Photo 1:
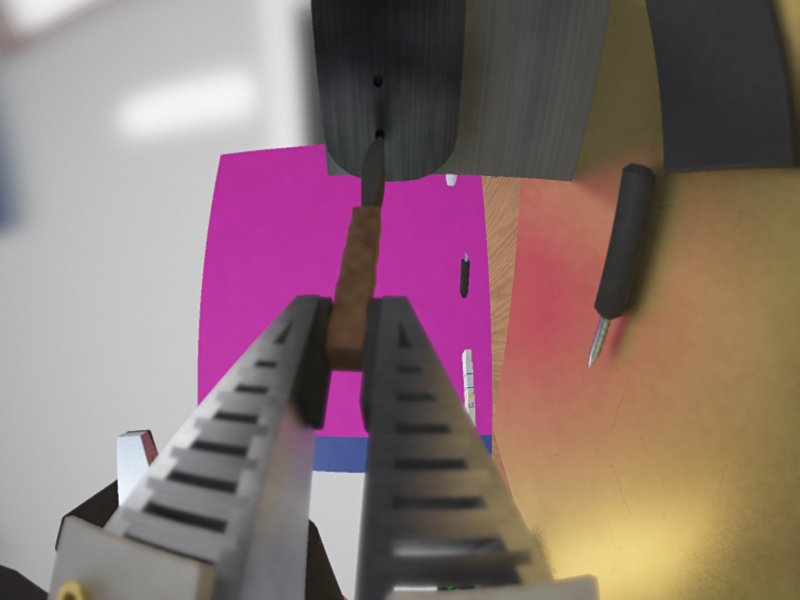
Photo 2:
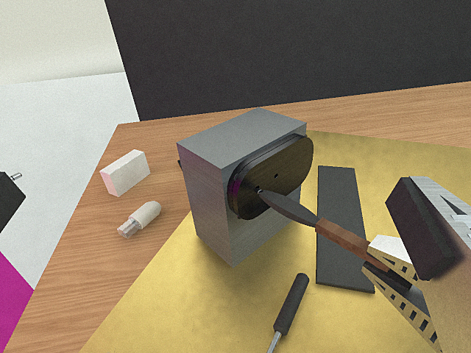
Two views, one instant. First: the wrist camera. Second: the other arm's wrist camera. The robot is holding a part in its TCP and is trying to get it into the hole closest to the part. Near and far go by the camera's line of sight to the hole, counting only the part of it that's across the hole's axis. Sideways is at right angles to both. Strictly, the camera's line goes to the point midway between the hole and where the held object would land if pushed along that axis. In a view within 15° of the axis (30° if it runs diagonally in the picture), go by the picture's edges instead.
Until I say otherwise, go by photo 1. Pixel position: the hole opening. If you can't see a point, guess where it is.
(379, 135)

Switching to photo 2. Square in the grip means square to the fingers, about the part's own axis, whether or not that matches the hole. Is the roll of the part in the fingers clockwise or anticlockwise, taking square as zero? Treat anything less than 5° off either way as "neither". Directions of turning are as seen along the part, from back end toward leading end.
neither

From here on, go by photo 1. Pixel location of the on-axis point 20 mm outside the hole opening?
(376, 162)

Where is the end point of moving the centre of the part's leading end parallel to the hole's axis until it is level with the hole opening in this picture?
(380, 139)

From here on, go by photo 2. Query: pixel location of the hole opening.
(257, 188)

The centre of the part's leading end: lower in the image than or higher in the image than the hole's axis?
Lower

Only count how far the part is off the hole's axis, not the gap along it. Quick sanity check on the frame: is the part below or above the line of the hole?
Below

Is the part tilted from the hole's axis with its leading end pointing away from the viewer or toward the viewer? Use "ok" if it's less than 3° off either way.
ok

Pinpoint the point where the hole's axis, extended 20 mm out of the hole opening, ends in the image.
(281, 202)

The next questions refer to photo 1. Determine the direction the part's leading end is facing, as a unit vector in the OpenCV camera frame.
[0.02, -0.72, 0.69]

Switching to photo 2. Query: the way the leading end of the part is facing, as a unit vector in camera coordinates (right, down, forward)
[-0.67, -0.37, 0.64]

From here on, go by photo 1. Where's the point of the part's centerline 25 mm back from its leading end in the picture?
(374, 175)

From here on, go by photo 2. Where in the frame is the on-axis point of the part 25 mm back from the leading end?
(287, 207)

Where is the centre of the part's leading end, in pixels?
(255, 189)

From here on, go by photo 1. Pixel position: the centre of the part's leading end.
(380, 139)

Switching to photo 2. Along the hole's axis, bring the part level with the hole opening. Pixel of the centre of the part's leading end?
(255, 189)

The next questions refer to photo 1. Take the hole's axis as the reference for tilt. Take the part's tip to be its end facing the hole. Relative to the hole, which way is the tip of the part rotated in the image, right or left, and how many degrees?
Right, 2 degrees

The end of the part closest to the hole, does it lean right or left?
It leans right.
